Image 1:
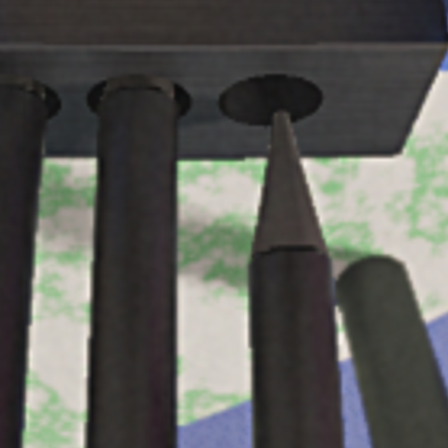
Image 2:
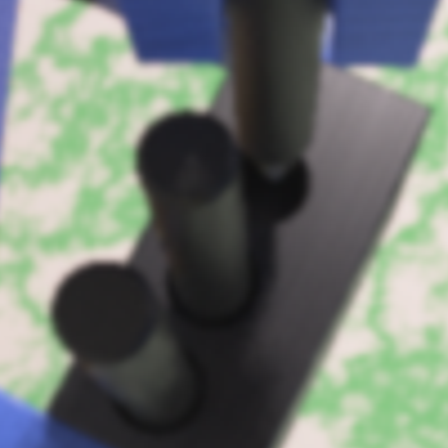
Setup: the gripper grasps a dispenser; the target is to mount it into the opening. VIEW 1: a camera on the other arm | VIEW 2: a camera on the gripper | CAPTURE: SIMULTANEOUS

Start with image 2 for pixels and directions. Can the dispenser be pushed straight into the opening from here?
Yes. It's lined up and straight, so slide it straight in.
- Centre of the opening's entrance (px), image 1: (270, 101)
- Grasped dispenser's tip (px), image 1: (280, 115)
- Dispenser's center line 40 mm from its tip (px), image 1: (297, 419)
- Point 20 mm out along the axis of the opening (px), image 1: (278, 244)
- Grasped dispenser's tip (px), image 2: (273, 173)
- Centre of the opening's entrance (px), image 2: (264, 181)
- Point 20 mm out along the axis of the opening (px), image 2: (264, 139)
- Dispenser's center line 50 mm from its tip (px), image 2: (276, 44)
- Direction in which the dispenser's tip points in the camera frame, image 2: [0.00, 0.48, 0.88]
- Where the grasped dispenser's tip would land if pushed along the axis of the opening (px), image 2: (273, 176)
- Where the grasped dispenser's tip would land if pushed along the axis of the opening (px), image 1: (279, 104)
